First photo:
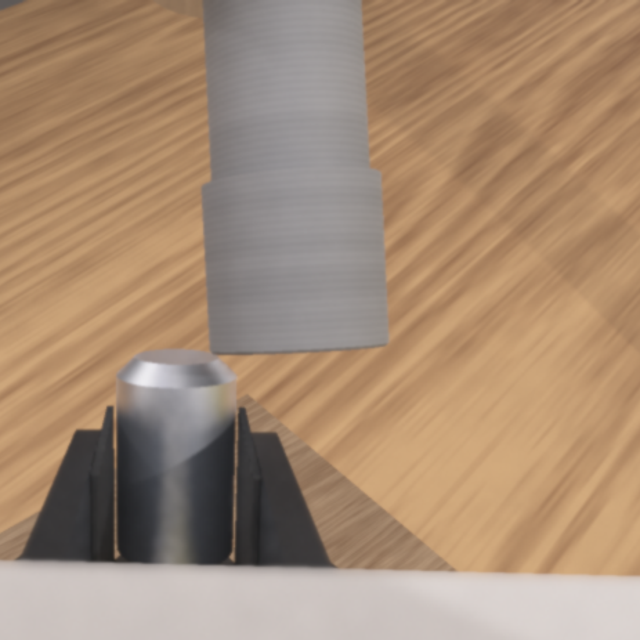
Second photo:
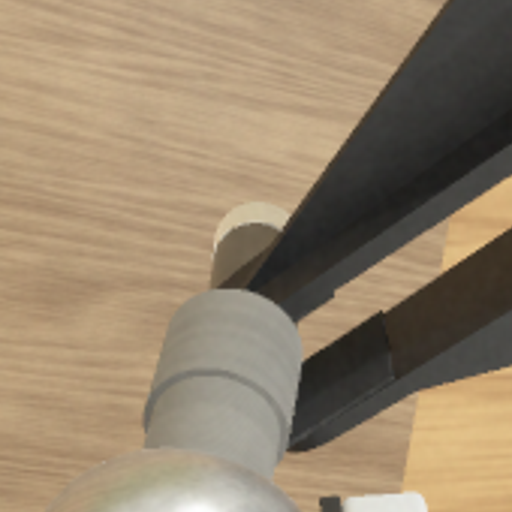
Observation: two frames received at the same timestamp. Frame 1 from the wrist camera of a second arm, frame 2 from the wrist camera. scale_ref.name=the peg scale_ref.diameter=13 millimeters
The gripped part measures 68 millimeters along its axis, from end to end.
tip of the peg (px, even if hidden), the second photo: x=240, y=438
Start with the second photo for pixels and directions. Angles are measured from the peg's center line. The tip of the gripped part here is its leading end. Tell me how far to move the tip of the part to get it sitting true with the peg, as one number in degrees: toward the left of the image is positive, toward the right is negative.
4°
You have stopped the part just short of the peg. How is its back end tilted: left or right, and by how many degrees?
Left, 4°
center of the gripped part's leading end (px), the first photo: x=298, y=349
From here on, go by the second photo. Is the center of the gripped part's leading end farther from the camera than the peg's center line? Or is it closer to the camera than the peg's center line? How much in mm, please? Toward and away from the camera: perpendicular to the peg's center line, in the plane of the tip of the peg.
14.3 mm closer
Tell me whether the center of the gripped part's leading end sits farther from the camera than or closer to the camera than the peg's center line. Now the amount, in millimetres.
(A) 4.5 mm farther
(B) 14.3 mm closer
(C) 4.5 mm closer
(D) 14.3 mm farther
B
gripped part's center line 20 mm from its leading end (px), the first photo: x=287, y=145
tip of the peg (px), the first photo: x=176, y=356
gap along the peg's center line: 2.4 mm
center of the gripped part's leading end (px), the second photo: x=234, y=347
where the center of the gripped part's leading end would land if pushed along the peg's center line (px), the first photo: x=297, y=373
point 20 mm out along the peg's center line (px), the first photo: x=178, y=167
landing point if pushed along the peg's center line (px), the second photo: x=235, y=338
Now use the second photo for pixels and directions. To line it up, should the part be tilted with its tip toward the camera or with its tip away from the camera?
Tilt it 9° with its tip away from the camera.
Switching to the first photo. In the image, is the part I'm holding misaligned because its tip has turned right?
Yes
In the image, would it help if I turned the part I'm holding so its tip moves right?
No
